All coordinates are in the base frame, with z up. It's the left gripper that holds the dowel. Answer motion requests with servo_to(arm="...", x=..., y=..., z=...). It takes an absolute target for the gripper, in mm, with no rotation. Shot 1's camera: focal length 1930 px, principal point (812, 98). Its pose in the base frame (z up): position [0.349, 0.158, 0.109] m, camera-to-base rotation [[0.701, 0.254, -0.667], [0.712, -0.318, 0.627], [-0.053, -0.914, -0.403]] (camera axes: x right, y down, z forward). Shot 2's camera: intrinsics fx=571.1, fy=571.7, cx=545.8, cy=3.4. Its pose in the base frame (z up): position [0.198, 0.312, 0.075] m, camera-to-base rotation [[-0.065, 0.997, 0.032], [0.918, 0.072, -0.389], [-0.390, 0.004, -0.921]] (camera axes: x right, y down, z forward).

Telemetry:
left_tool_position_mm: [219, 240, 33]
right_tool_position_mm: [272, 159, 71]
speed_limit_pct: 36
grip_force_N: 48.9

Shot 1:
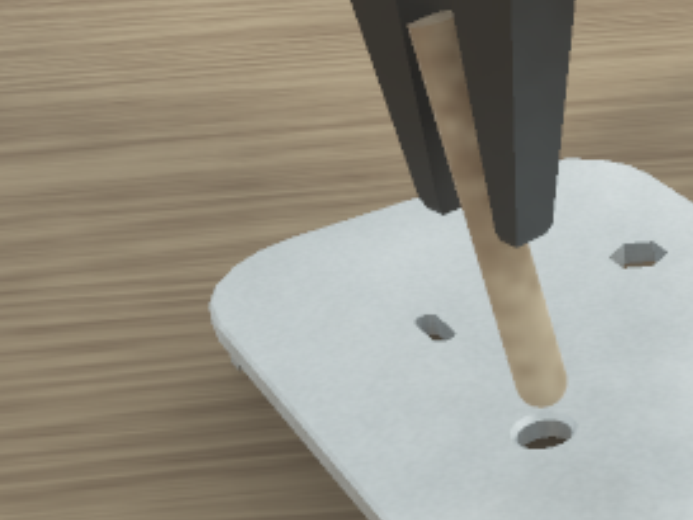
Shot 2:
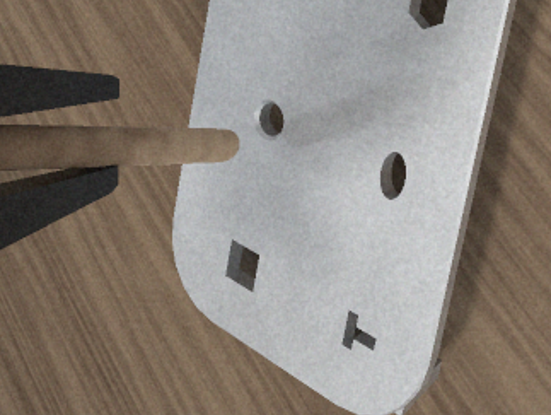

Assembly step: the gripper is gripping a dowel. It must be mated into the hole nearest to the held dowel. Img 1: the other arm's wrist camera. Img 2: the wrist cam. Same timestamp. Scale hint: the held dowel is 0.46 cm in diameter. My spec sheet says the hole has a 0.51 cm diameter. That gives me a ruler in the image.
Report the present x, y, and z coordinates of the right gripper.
[272, 159, 71]
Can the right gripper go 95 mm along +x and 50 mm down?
servo_to(arm="right", x=367, y=159, z=21)
